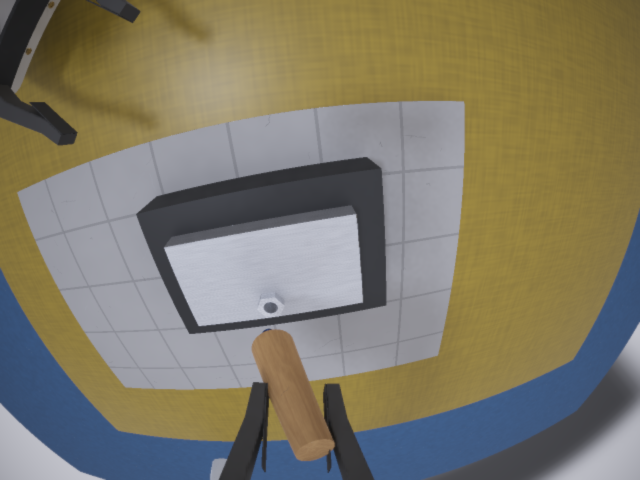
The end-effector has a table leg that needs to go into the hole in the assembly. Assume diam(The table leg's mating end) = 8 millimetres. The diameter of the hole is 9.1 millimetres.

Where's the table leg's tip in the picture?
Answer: (268, 333)
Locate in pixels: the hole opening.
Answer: (270, 307)
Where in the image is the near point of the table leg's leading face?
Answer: (268, 328)
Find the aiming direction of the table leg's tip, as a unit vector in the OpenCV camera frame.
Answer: [-0.35, -0.31, 0.88]
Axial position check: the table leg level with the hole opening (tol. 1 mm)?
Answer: no
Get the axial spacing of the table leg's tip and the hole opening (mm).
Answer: 22.0
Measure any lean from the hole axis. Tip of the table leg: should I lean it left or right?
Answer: Right.
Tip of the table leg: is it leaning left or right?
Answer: Left.
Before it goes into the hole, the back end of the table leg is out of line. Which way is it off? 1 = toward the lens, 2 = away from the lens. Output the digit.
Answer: 1
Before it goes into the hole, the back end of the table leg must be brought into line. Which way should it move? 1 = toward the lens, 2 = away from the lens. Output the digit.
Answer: 2
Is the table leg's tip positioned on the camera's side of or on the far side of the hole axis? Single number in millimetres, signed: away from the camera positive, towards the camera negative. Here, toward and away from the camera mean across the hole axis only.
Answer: 1.2
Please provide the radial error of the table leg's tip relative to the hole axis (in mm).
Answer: 1.3
